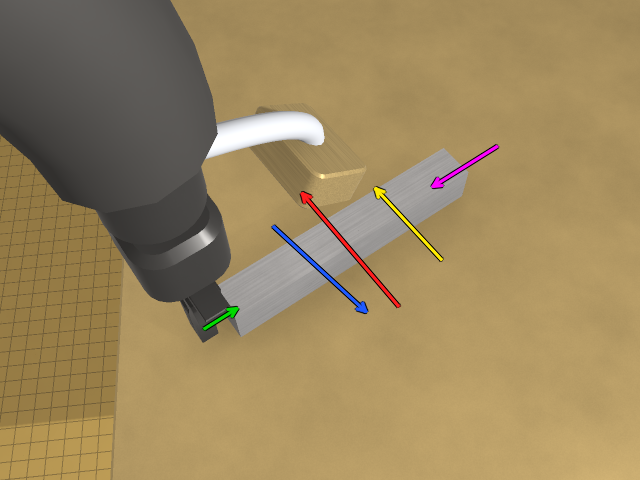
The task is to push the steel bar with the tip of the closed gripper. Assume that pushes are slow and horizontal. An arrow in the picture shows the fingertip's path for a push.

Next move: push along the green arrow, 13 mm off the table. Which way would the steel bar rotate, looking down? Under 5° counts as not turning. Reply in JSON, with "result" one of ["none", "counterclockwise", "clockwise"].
{"result": "none"}
